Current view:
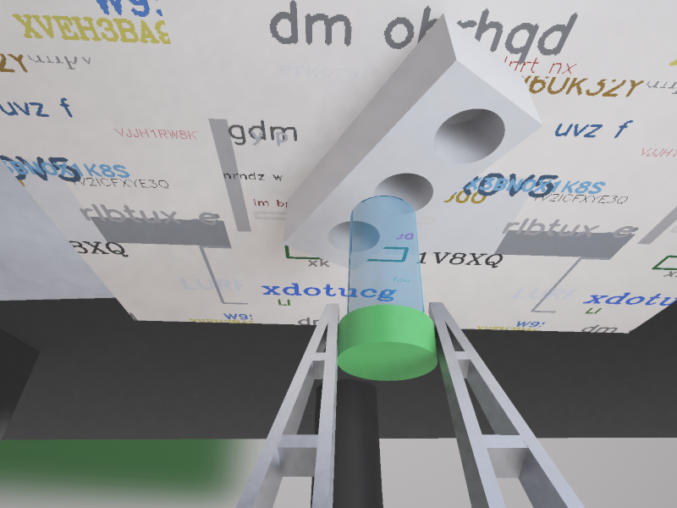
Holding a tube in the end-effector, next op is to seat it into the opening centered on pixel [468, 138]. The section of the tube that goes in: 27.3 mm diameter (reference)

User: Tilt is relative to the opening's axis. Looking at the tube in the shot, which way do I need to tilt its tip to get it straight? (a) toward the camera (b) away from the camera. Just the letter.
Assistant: a
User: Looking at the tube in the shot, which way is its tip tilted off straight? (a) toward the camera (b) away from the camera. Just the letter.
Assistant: b
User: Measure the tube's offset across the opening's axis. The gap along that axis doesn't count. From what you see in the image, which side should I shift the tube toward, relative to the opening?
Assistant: The right
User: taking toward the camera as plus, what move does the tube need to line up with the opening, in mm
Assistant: +6.7 mm
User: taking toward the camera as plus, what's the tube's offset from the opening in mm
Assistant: -6.7 mm
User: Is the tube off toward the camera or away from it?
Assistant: away
